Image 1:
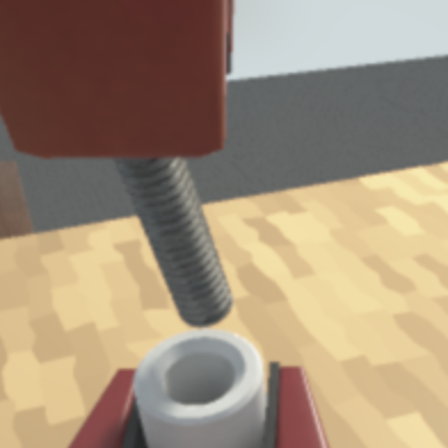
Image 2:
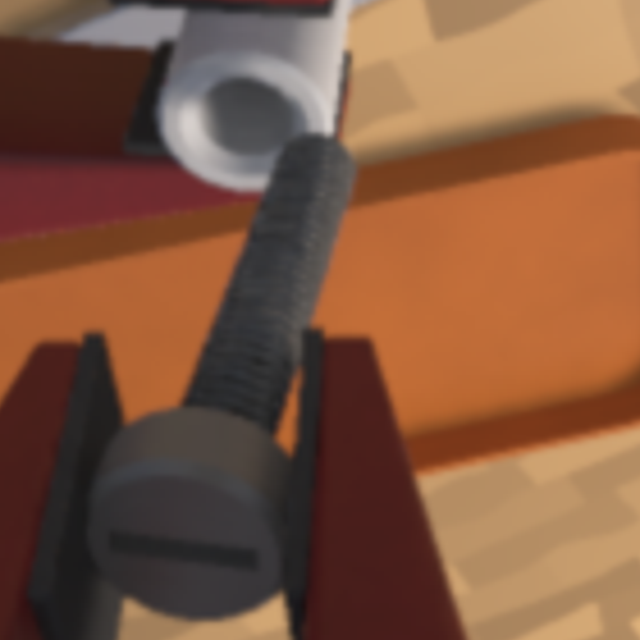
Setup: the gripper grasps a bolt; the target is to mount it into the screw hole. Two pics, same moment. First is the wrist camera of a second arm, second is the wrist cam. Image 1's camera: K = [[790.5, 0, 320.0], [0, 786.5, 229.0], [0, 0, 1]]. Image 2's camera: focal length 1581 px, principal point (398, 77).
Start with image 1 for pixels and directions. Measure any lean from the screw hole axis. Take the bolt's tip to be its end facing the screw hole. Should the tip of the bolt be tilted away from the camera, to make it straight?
No

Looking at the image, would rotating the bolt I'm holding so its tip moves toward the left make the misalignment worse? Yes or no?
No

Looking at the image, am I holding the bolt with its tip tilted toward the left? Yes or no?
No

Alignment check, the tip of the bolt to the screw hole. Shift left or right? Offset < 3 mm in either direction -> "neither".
neither

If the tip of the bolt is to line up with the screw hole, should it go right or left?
Left

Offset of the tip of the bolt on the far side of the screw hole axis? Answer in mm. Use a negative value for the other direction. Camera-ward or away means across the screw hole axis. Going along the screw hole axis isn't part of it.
5

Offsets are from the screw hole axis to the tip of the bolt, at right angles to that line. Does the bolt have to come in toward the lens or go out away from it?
in
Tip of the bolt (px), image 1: (206, 308)
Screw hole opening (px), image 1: (198, 370)
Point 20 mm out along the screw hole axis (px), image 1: (162, 172)
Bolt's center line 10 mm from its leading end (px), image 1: (174, 224)
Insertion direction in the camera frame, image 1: [0.03, 0.80, 0.60]
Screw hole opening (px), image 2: (244, 126)
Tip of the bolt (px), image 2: (317, 164)
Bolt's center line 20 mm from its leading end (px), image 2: (244, 375)
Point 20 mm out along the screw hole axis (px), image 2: (194, 364)
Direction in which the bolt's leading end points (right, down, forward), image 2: [0.14, -0.47, 0.87]
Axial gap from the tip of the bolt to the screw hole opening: 3 mm
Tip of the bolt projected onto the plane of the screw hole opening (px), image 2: (321, 136)
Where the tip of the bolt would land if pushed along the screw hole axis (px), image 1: (210, 330)

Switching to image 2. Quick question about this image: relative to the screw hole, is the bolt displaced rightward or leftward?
It's displaced rightward.

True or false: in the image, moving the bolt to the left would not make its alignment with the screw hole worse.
True
